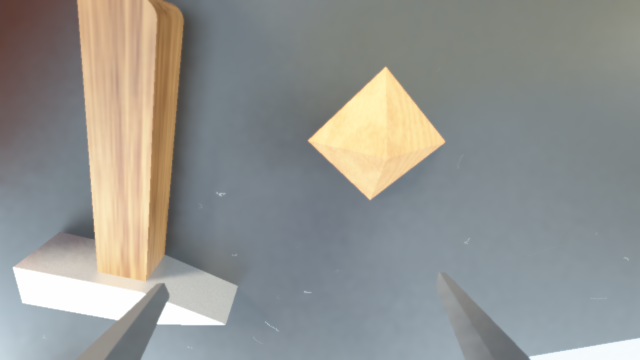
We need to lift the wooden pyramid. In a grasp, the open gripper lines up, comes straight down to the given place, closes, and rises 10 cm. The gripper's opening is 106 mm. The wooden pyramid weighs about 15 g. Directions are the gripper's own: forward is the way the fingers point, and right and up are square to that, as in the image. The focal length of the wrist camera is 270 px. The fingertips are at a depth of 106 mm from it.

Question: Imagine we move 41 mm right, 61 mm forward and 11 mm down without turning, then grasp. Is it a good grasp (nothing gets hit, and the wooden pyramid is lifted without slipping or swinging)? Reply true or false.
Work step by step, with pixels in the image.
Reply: Open fingertips: (288, 216) and (462, 209)
Their height above the table: 9 mm
Way in: clear.
Between the pads: nothing. They close 15 mm to the side of it.
Answer: false
